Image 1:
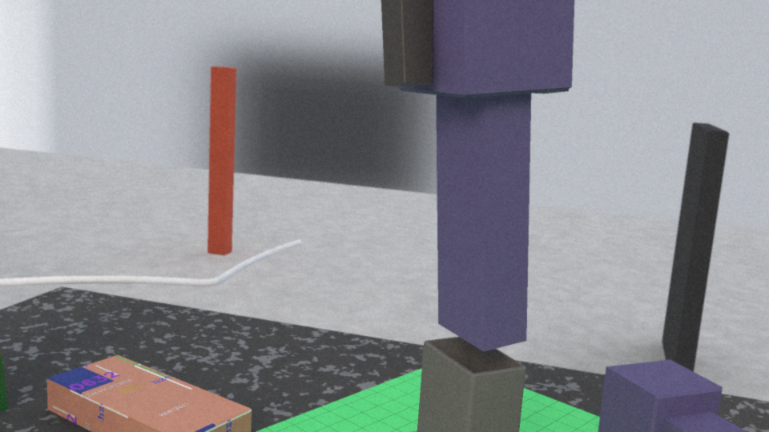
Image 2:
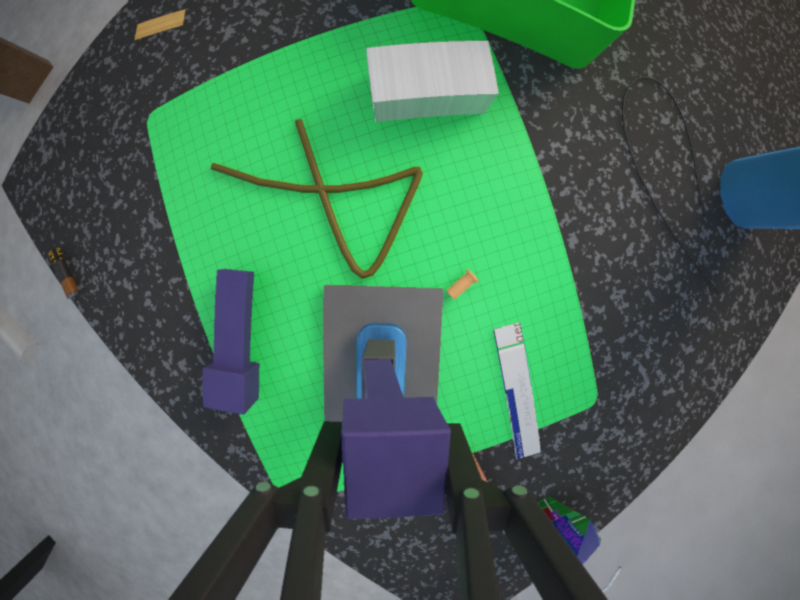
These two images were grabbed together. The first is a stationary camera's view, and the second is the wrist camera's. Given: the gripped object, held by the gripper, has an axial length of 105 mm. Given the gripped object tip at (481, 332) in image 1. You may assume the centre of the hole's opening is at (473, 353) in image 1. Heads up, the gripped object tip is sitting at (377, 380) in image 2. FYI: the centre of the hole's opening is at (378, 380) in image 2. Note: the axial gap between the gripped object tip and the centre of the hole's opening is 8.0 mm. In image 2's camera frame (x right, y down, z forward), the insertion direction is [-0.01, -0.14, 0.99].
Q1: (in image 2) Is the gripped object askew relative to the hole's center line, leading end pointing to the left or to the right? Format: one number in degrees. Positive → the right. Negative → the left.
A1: -6

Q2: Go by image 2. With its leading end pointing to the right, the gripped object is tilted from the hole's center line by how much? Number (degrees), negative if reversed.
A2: -6

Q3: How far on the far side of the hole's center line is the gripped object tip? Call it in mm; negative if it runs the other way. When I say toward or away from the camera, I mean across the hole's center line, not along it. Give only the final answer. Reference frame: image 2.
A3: -2.9

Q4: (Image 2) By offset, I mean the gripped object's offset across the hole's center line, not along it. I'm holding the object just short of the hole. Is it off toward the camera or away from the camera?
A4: It's off toward the camera.
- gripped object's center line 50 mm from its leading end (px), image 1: (481, 171)
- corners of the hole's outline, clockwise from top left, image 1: (427, 341), (472, 335), (521, 366), (473, 373)
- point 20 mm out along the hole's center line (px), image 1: (478, 291)
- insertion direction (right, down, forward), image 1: [-0.06, 0.98, 0.19]
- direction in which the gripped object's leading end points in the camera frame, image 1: [0.03, 0.97, 0.24]
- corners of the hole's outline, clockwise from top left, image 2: (364, 358), (393, 359), (391, 402), (363, 401)
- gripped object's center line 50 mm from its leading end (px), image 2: (383, 414)
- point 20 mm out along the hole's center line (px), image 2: (376, 392)
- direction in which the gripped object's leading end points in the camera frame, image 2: [-0.10, -0.14, 0.98]
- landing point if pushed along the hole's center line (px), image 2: (378, 376)
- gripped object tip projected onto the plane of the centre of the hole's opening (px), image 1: (478, 356)
